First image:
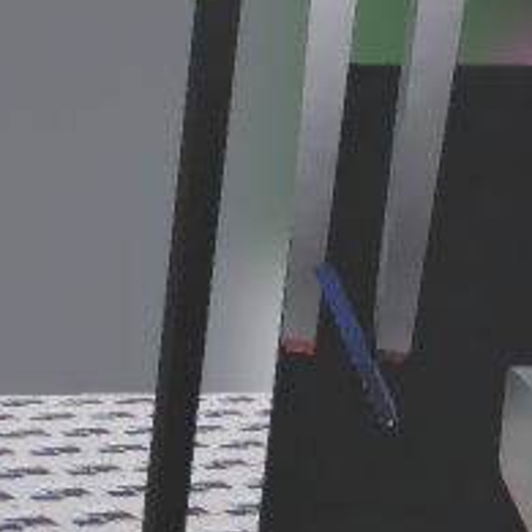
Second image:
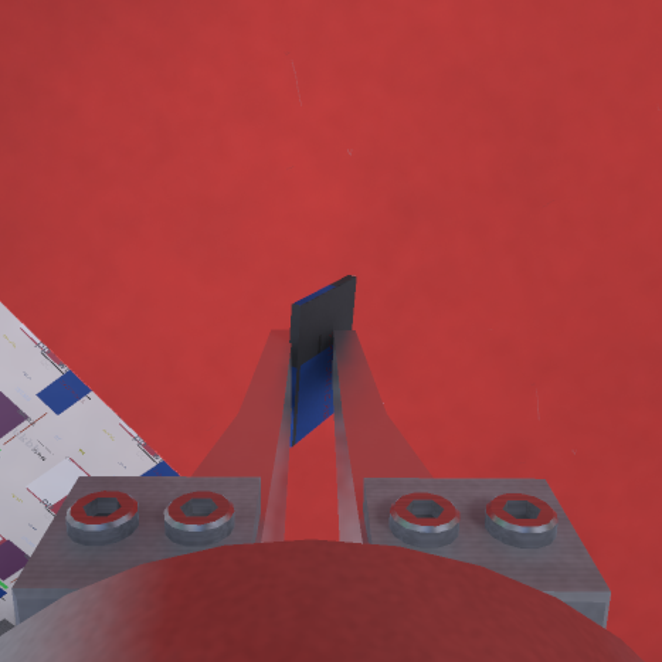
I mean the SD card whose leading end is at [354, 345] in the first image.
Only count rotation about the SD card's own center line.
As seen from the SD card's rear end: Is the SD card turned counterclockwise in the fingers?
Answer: no

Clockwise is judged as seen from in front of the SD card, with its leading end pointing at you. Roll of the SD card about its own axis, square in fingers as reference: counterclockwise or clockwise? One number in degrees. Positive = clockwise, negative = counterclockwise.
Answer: -30

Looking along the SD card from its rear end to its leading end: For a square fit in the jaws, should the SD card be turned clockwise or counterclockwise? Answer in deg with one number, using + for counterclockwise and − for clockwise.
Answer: 30

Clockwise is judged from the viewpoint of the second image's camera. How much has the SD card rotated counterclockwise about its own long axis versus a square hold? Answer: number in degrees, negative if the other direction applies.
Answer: -30
